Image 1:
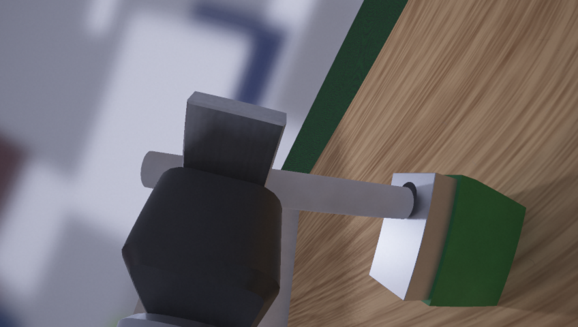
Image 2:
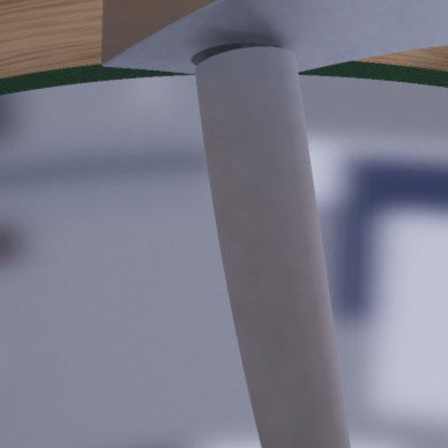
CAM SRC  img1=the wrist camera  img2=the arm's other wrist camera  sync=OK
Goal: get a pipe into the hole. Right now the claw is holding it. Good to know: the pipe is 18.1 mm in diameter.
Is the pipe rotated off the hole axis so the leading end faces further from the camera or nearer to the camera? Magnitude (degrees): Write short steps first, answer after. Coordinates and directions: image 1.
If it were straight, the pipe would be seen about 54° from end-on
It's seen about 55° from end-on
Its tail end leans 55 - 54 = 1° further from the camera, so its leading end points nearer to the camera
So: 1 degree nearer
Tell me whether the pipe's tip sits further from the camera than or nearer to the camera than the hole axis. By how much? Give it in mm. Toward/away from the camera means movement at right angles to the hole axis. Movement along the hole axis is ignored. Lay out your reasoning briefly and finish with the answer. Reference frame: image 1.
Image 1: leading end at [404, 203], hole at [406, 197]
Image 2: leading end at [245, 64], hole at [239, 57]
Let g be the gap along the axis, d the offset away from image 1's camera, and s the offset downward in image 1
s ≈ 3.5 mm
In image 1 it looks 0.7 mm out along the axis: 0.8 g + 0.6 d - 0.01 s = 0.7
In image 2 it looks 1.0 mm across the axis (right is positive): 0.69 d + 0.72 s = 1.0
Solving: g = 2.6 mm, d = -2.2 mm
So: 2.2 mm nearer
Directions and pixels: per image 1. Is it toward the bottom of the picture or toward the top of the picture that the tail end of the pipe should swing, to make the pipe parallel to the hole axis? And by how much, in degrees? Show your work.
Leading end at [404, 203]
50 mm back along its center line: [319, 193]
If it were straight, that would be at [322, 185]
The difference has a component of 8.9 px toward the bottom of the picture
At about 2.04 px/mm, that's 8.9 / 2.04 = 4.4 mm
Its tail end leans asin(4.4 / 50) = 5° that way, so its leading end points toward the top of the picture
So: 5 degrees up
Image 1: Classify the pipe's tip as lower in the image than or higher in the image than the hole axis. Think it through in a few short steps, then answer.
Leading end at [404, 203], hole at [406, 197]
Gap along the axis ≈ 2.5 mm
Pushed straight in, it lands at [407, 203]
Its miss has a component of 6.2 px toward the bottom of the picture
Scale that way ≈ 1.77 px/mm
Offset = 6.2 / 1.77 = 3.5 mm
So: lower
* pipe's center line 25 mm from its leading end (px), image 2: [264, 200]
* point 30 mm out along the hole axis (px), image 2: [248, 213]
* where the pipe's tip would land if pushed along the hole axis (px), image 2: [244, 51]
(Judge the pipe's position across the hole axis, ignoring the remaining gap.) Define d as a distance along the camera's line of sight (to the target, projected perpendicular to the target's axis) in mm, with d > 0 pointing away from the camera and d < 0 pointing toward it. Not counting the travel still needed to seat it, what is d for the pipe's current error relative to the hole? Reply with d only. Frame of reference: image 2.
-3.9
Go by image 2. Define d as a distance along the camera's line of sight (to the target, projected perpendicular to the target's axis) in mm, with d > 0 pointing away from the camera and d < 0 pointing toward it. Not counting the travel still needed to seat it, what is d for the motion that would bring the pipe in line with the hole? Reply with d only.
3.9
